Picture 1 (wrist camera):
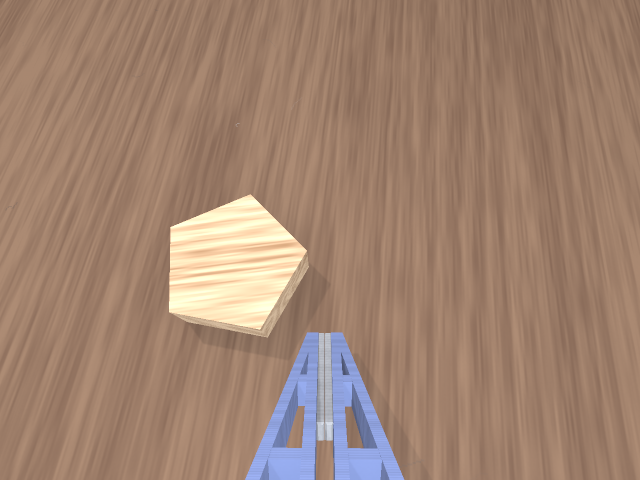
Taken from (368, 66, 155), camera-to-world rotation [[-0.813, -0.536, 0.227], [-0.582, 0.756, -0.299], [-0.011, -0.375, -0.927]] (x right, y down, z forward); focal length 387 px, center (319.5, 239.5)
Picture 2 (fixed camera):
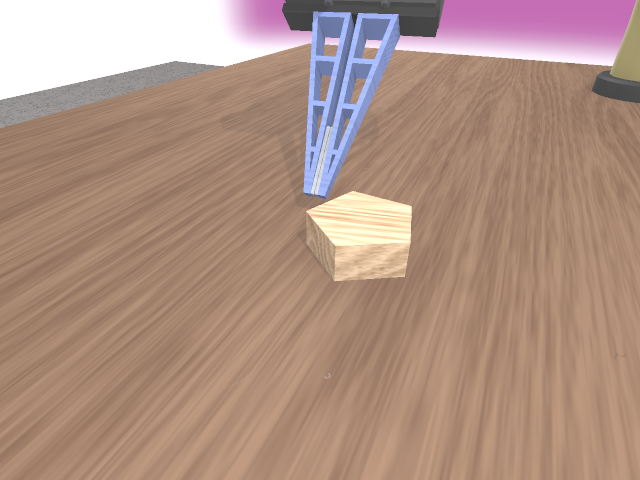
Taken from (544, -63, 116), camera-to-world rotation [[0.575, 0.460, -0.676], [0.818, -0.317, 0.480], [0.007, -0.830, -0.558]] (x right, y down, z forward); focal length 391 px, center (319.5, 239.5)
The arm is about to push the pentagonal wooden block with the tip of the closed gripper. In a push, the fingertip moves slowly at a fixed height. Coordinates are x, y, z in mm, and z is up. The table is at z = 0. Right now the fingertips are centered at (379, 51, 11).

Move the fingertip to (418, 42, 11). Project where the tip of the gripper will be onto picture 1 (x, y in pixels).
(255, 262)

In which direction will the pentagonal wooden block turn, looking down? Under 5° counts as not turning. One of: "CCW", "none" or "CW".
CCW

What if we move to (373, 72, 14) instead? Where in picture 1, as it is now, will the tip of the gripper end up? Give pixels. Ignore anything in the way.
(300, 401)

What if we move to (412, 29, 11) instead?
(288, 244)

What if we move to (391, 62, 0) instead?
(281, 349)

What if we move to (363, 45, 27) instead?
(375, 346)

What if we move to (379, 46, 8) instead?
(331, 331)
